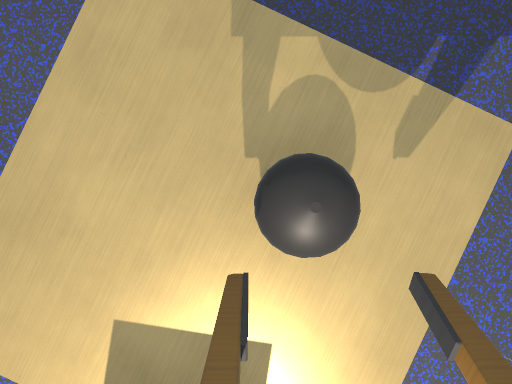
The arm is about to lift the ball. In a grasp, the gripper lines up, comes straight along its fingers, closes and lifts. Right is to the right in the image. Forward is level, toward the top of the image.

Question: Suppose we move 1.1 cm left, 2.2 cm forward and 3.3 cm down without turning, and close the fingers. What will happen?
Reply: It's held firmly, and lifts cleanly.

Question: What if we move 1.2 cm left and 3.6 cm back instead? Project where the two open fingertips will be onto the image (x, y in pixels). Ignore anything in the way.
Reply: (222, 358) and (384, 357)
